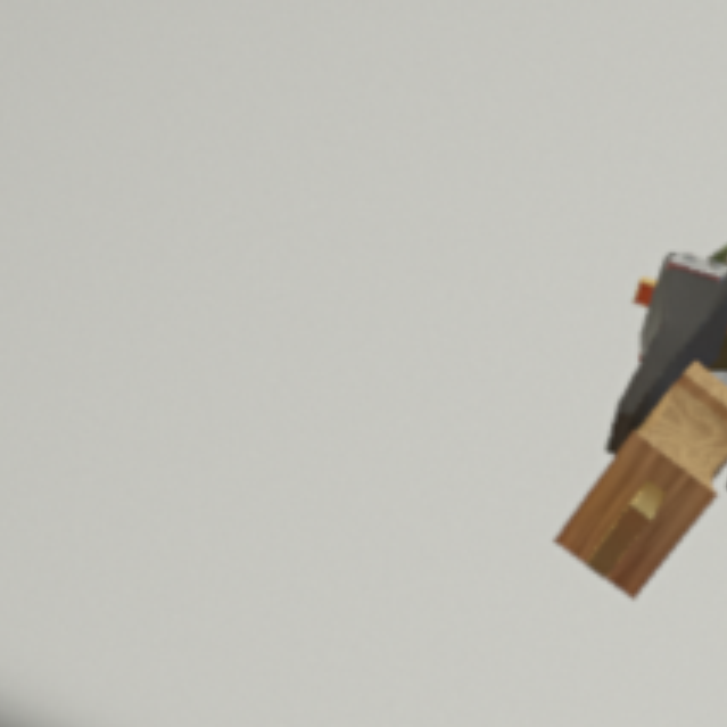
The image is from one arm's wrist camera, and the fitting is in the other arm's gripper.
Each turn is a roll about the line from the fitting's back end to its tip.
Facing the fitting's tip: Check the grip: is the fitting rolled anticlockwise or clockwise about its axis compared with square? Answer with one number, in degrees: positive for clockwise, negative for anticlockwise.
21

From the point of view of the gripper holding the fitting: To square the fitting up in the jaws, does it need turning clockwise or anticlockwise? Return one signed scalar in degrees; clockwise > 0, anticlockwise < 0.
21

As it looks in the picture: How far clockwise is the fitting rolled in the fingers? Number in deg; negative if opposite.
21

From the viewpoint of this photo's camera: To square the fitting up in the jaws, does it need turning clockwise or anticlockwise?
Anticlockwise
